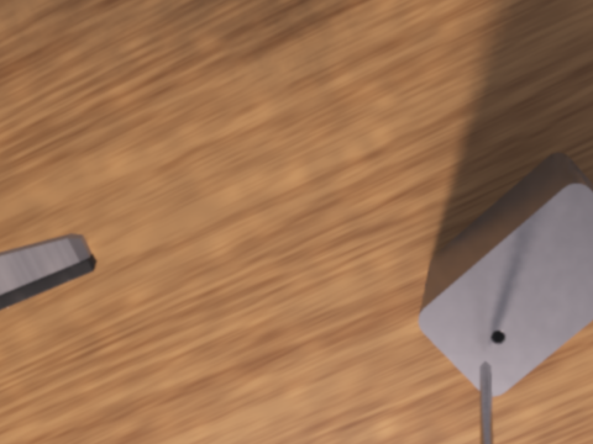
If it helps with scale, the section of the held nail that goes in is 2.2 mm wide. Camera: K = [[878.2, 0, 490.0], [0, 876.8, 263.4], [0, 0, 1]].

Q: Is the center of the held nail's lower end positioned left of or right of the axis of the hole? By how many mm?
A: Left, 3 mm

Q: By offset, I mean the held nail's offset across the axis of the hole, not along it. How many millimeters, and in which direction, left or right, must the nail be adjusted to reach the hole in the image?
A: 3 mm, right

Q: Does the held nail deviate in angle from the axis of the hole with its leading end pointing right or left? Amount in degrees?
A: 0°

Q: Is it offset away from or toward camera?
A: Away

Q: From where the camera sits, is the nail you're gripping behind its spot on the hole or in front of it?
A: Behind

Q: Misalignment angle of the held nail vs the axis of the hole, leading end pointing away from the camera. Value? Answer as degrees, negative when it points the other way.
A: 1

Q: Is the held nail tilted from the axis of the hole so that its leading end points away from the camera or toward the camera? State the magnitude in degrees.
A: Away, 1°

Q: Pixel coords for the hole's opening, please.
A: (498, 337)

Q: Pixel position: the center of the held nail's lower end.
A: (485, 361)

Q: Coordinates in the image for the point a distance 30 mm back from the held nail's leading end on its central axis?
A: (486, 429)

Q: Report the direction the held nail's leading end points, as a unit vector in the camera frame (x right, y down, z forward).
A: [-0.01, -0.26, 0.96]

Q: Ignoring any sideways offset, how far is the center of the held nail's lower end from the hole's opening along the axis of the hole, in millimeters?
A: 2 mm

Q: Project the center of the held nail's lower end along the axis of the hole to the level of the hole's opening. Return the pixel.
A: (485, 358)

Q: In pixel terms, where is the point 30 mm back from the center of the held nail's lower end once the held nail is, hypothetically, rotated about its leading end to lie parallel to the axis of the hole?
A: (486, 430)
